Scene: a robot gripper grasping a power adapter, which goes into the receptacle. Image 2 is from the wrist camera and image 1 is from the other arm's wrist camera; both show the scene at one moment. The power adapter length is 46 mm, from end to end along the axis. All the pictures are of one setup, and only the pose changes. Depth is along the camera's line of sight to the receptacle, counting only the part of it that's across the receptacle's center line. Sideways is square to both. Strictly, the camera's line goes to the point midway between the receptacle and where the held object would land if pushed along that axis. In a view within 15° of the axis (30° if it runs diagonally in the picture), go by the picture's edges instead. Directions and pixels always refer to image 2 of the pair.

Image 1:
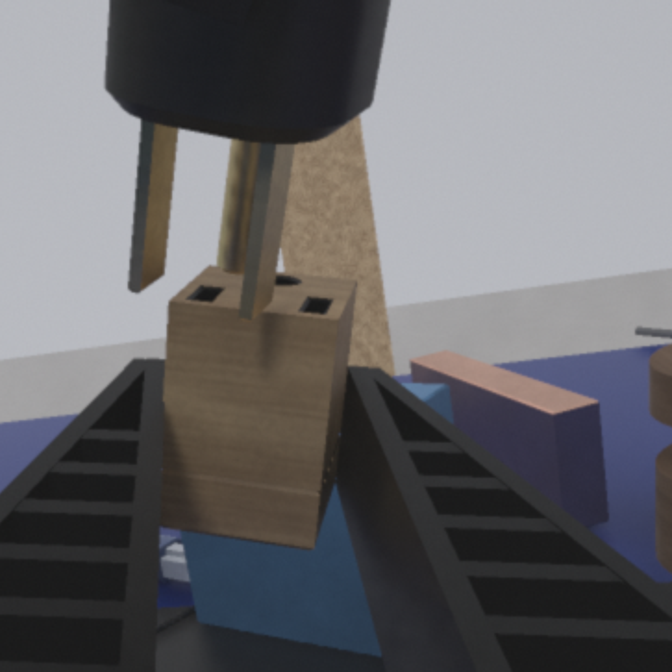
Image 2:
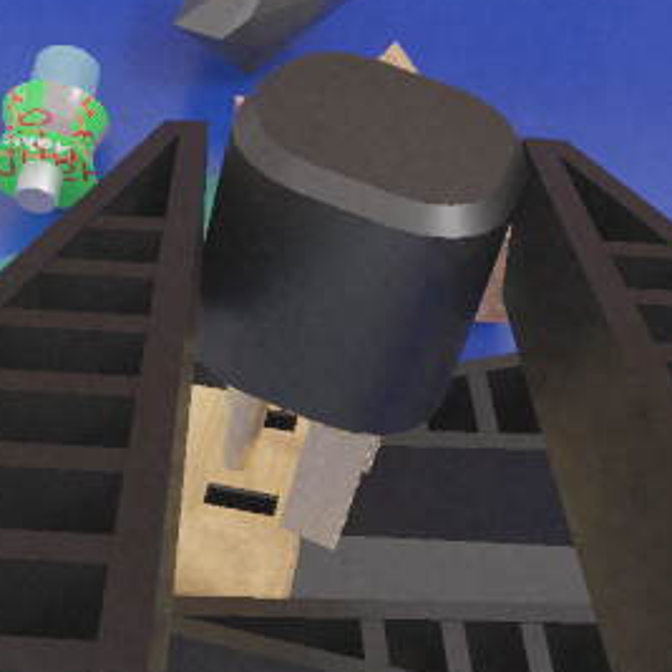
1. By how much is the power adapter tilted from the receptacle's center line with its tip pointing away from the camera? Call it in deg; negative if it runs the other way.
-3
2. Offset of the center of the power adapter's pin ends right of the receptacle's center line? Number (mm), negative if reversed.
+8
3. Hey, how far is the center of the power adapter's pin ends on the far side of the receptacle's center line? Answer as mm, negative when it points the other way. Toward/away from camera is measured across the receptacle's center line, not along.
-6
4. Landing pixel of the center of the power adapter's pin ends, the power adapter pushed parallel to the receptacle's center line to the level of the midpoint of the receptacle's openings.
(280, 492)
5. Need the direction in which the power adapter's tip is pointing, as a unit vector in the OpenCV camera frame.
[-0.18, 0.78, 0.60]

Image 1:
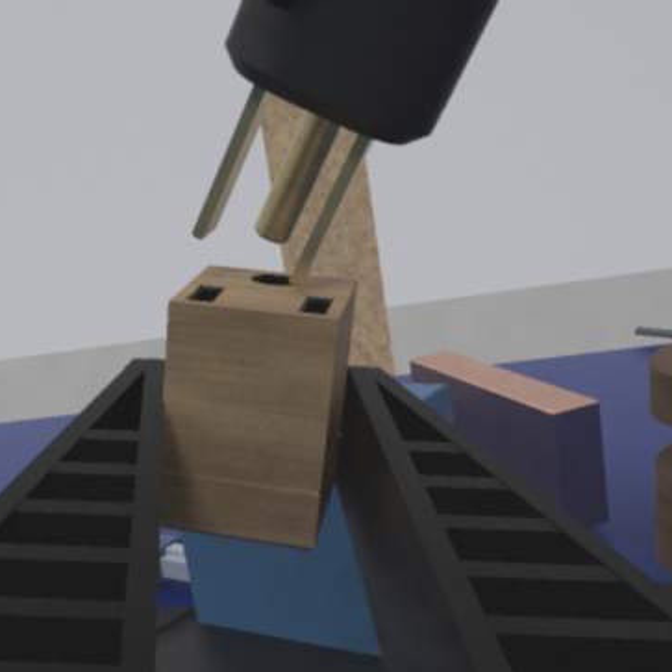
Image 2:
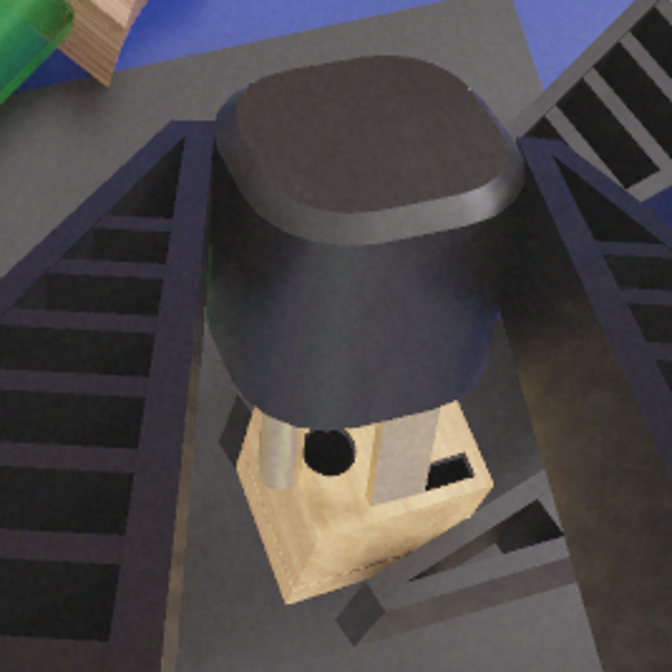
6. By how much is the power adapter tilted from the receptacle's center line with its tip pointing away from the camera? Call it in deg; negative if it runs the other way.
-17
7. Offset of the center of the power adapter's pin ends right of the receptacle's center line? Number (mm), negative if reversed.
-3
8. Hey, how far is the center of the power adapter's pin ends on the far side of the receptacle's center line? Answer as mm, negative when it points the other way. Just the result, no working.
-7
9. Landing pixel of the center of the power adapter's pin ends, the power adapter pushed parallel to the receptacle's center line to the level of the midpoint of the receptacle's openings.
(323, 474)
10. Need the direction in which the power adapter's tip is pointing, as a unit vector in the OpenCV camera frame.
[-0.03, 0.74, 0.67]
